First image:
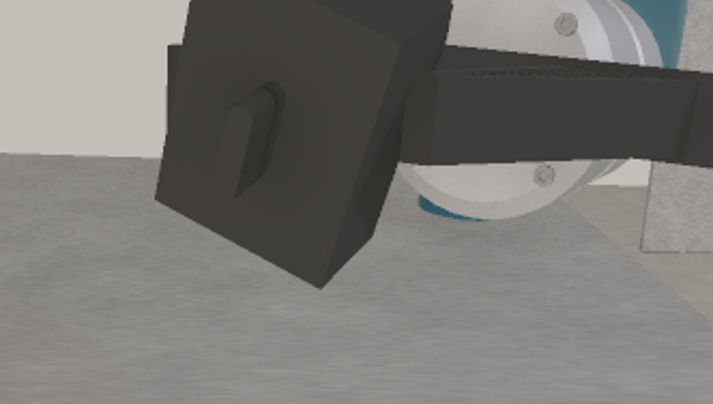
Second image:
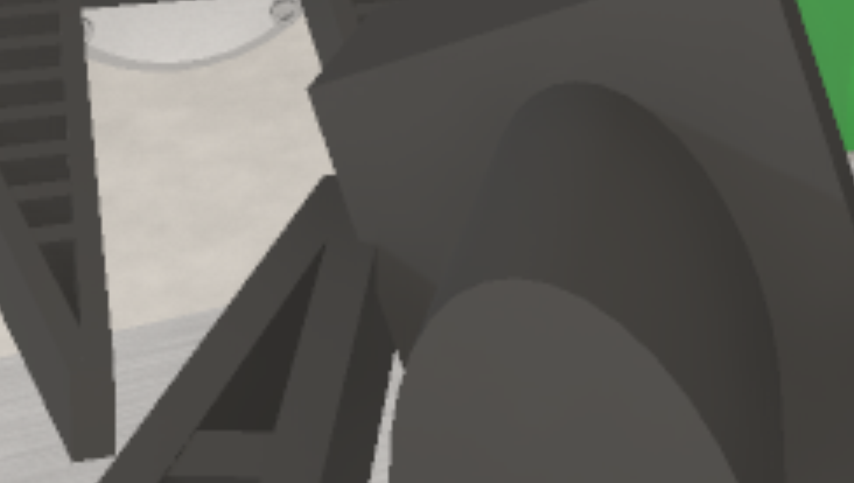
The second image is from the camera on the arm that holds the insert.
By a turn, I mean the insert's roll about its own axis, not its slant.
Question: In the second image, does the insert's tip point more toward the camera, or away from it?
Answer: Away

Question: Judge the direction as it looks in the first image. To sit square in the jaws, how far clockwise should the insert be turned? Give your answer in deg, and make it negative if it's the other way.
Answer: -19

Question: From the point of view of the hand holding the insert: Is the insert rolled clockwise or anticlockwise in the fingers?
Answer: Anticlockwise
